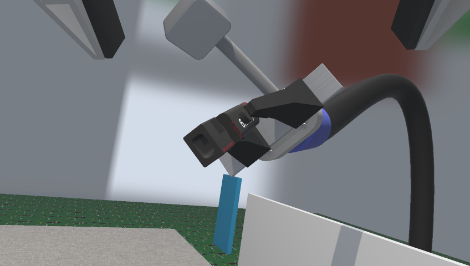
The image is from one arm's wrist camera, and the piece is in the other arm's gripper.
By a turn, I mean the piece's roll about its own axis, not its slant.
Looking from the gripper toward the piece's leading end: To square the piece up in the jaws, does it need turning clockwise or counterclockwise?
clockwise
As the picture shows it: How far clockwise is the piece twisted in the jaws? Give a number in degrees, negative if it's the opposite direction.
5
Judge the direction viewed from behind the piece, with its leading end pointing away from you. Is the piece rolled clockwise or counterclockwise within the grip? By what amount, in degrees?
counterclockwise, 5°
